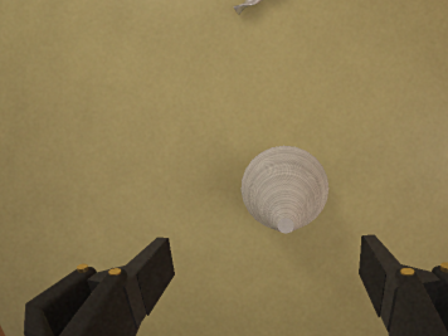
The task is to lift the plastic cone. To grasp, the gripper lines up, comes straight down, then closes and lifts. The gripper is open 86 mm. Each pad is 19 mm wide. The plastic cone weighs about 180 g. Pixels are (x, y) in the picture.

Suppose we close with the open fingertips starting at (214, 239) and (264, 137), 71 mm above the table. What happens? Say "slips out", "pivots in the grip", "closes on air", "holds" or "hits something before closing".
closes on air
